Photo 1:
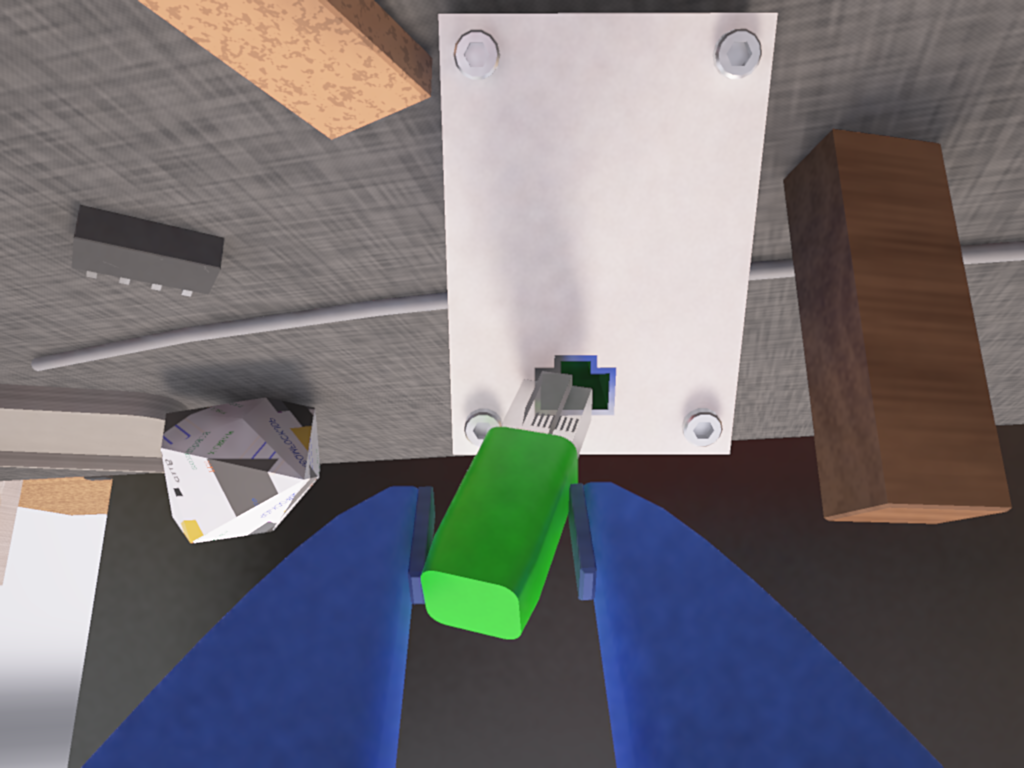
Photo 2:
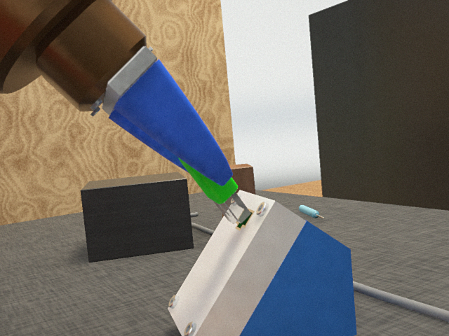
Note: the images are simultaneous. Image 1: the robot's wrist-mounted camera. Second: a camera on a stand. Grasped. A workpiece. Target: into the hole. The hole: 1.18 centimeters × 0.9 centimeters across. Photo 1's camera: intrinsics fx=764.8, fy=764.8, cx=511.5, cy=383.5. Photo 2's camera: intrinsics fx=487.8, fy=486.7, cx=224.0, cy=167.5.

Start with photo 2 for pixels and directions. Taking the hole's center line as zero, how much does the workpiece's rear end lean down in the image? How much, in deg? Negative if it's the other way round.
-17

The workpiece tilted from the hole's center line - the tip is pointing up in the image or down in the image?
down

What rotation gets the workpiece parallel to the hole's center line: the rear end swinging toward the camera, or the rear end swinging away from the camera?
away

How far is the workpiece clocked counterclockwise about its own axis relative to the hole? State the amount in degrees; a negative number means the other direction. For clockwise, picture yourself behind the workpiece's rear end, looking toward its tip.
0

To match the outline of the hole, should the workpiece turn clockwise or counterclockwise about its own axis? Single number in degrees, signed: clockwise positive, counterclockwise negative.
0

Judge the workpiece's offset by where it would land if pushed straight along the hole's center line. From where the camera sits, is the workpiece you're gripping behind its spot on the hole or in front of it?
In front

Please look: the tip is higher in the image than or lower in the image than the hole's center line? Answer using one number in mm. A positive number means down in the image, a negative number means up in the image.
0.2
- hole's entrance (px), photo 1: [574, 391]
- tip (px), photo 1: [558, 398]
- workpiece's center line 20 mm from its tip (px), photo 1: [523, 480]
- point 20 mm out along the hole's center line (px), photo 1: [585, 441]
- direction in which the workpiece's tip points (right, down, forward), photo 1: [0.30, -0.59, 0.75]
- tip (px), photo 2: [239, 214]
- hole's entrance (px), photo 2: [244, 217]
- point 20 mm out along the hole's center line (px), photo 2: [209, 195]
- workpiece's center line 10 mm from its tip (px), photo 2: [228, 199]
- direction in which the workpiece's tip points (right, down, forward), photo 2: [0.51, 0.71, 0.50]
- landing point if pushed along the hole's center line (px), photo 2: [246, 219]
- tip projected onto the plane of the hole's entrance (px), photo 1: [556, 389]

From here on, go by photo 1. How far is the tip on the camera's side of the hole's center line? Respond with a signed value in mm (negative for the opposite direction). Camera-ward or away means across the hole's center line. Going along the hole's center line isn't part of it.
0.9

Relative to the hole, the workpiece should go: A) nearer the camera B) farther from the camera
B
